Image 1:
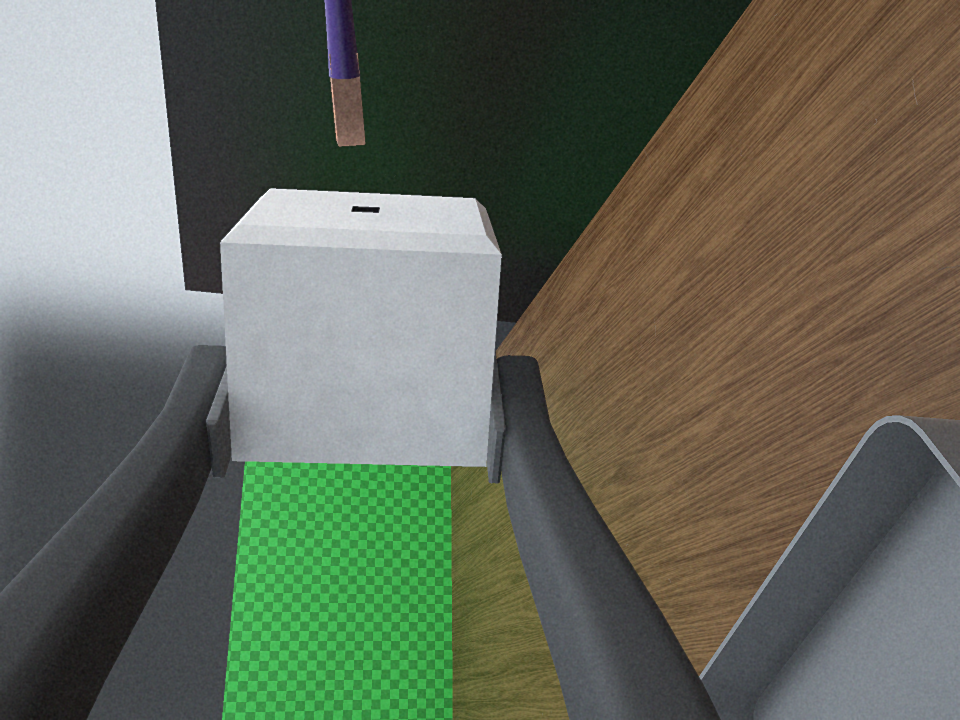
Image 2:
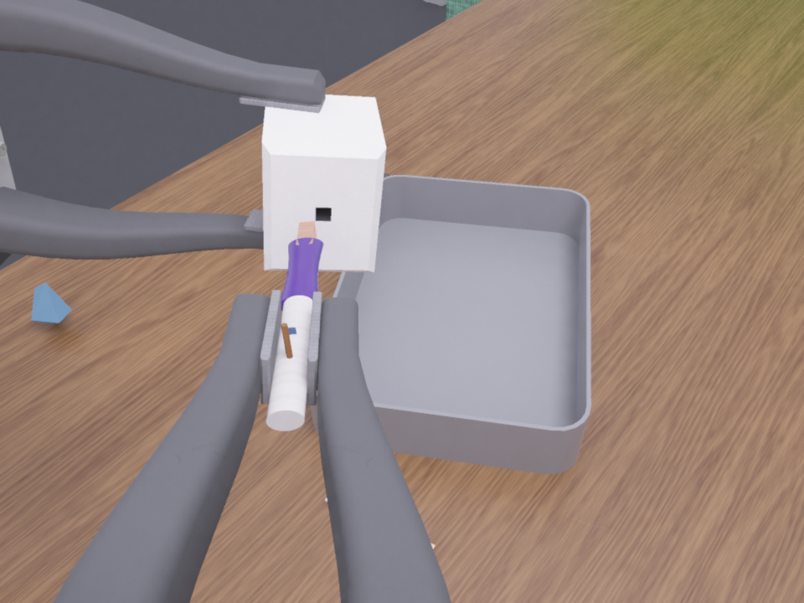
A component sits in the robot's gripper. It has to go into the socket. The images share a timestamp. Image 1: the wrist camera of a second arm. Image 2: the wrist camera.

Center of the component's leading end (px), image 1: [350, 143]
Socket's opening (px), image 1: [365, 209]
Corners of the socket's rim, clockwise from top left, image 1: [352, 205], [380, 207], [378, 213], [350, 211]
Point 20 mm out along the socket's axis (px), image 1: [367, 70]
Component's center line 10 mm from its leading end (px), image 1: [344, 69]
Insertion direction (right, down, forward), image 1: [-0.06, 0.93, 0.37]
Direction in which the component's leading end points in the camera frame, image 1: [0.03, 0.90, 0.43]
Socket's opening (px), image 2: [323, 214]
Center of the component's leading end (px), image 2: [308, 228]
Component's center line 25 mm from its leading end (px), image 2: [301, 279]
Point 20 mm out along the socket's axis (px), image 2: [325, 257]
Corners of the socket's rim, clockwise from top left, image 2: [315, 207], [331, 207], [331, 221], [315, 221]
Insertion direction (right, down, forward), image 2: [-0.11, -0.61, 0.79]
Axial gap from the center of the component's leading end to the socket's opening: 10.3 mm
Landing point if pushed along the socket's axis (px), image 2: [307, 207]
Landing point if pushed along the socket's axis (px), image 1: [350, 214]
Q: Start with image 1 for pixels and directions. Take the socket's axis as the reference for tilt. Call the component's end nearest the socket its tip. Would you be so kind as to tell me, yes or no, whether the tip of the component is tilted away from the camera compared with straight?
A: Yes
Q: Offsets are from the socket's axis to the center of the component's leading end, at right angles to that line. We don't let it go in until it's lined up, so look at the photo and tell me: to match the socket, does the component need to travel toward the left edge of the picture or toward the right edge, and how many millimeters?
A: Toward the right edge, 2.2 mm
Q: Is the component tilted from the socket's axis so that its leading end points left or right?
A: Right
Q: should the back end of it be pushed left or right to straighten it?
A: right
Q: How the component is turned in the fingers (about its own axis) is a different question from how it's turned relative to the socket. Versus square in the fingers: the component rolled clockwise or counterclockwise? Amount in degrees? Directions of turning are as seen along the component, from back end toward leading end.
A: 8 degrees counterclockwise
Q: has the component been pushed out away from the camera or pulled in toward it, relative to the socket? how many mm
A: pulled in toward the camera, 4.0 mm
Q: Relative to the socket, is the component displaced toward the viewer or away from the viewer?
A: Toward the viewer
